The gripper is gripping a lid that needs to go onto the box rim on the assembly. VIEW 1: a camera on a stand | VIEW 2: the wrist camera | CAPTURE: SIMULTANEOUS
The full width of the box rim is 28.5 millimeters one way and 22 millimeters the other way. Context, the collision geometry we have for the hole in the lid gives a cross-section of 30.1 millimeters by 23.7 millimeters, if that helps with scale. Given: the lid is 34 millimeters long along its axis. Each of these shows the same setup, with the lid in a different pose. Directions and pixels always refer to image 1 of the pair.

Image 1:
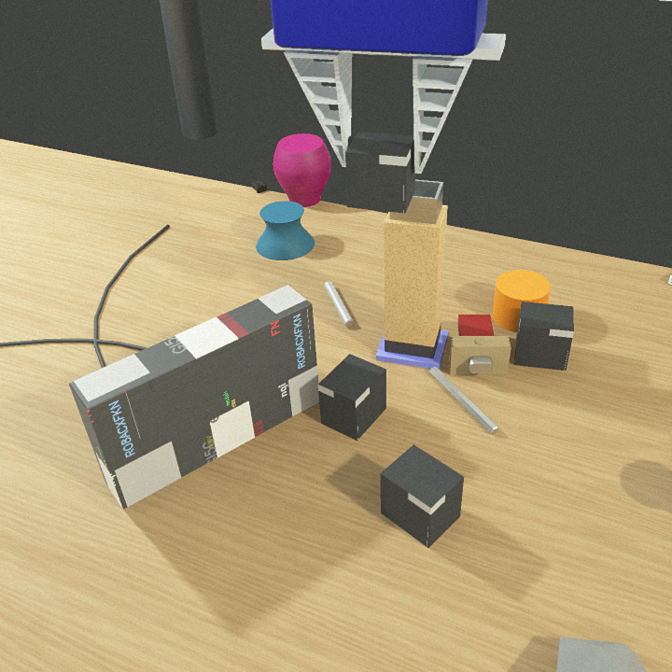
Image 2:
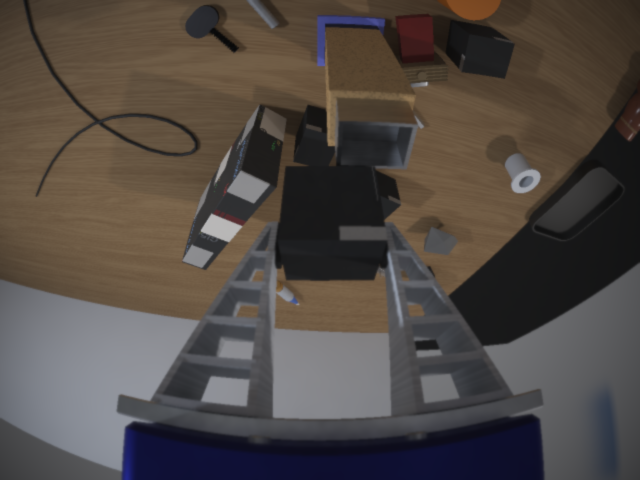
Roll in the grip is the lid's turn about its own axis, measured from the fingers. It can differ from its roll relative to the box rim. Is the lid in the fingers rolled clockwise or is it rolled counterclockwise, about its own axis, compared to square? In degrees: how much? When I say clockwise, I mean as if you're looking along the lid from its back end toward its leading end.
0°

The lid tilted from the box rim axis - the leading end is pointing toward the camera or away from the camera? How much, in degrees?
0°

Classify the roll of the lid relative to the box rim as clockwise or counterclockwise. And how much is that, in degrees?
0°

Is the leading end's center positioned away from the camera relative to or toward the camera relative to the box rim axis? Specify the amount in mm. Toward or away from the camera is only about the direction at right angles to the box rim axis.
Toward, 17.7 mm
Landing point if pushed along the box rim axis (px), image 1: (381, 202)

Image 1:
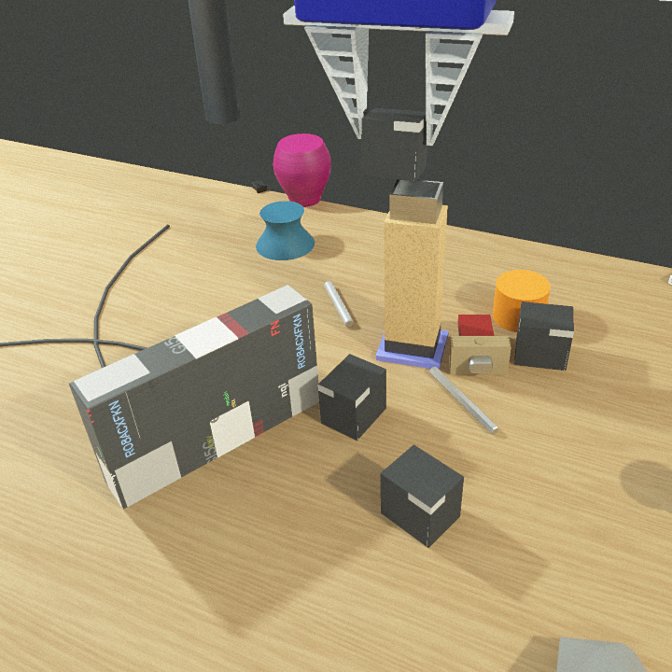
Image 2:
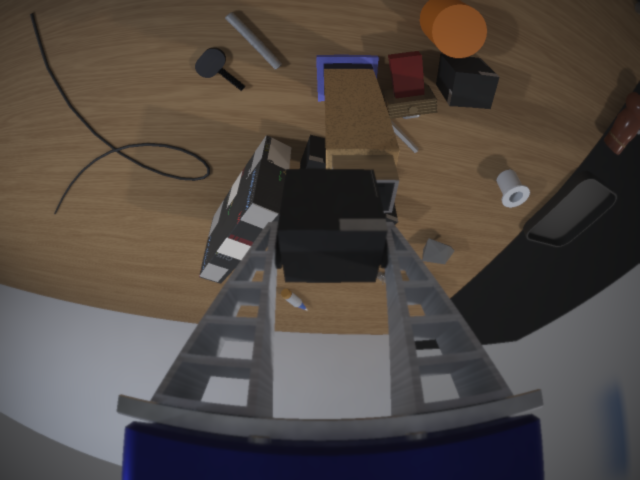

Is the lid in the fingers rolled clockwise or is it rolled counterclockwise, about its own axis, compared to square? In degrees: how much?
0°

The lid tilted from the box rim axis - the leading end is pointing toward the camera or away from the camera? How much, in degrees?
Toward, 9°

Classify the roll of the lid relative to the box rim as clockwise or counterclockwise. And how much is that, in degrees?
Clockwise, 2°

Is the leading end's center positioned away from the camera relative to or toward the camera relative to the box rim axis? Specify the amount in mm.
Away, 10.5 mm
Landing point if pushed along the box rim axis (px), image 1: (393, 180)
